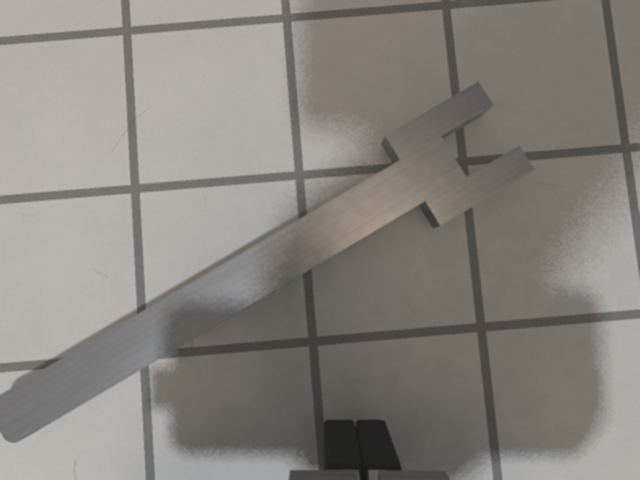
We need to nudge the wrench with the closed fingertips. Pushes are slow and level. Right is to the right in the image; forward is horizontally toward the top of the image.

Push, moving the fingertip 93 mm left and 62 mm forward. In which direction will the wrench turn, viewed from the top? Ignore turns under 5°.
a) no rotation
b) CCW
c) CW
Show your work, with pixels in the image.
The push goes from [354, 457] to [38, 238].
In the image, it goes mostly left.
The center of mass is at [283, 258].
The push's line passes below the center of mass.
Pushing left, below the center of mass, turns it clockwise.
Answer: c

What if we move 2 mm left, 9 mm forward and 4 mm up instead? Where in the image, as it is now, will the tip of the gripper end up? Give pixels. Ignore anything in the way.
[349, 430]

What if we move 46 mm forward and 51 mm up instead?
[378, 313]
